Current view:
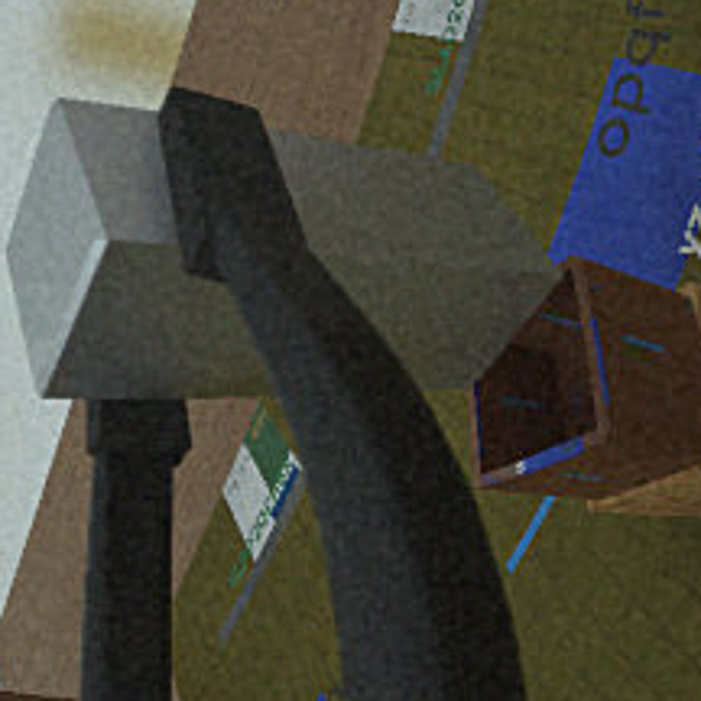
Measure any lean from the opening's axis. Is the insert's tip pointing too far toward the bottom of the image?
No

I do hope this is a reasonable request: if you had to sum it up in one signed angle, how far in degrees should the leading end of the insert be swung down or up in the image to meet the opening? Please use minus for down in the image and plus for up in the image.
-8°

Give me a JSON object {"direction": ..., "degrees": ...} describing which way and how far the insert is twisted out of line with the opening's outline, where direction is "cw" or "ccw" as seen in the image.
{"direction": "ccw", "degrees": 20}

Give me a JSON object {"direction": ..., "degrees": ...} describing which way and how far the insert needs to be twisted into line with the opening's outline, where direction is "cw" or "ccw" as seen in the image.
{"direction": "cw", "degrees": 20}

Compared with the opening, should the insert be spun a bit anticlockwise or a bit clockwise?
clockwise

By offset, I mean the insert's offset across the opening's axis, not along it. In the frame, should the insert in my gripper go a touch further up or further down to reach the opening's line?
down

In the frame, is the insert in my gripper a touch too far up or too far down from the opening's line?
up

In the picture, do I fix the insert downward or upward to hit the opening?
Fix it downward in the picture.

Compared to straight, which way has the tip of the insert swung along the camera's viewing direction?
Away from the camera
